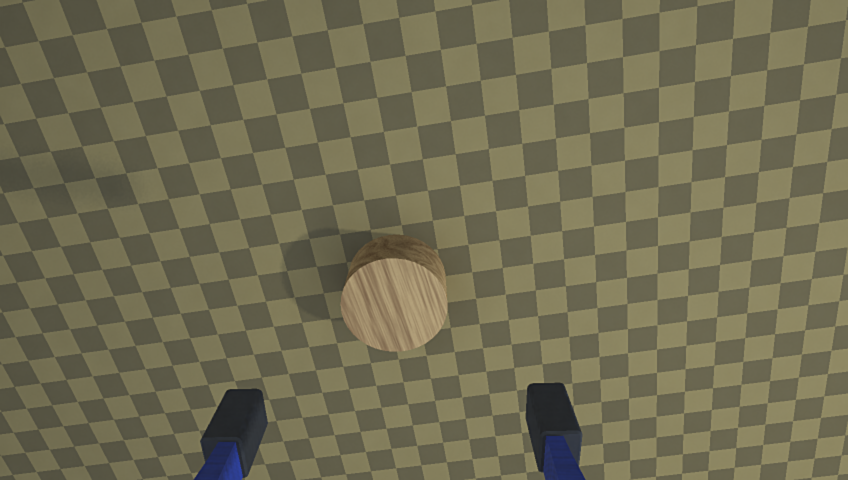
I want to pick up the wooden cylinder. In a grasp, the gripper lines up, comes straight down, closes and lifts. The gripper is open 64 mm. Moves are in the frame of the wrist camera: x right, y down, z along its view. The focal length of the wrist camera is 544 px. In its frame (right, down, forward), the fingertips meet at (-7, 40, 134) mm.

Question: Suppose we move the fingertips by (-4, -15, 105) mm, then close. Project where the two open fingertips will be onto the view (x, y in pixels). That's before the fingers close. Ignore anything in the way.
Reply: (327, 300) and (472, 296)

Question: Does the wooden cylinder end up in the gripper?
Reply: Yes.

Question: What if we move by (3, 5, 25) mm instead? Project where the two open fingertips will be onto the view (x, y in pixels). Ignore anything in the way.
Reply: (300, 398) and (520, 394)

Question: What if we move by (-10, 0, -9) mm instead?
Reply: (212, 418) and (490, 413)

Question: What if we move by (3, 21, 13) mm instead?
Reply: (292, 468) and (528, 463)

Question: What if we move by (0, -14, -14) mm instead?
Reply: (246, 365) and (538, 359)

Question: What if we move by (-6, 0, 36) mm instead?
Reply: (281, 371) and (485, 367)

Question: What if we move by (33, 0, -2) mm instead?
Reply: (400, 408) and (665, 403)
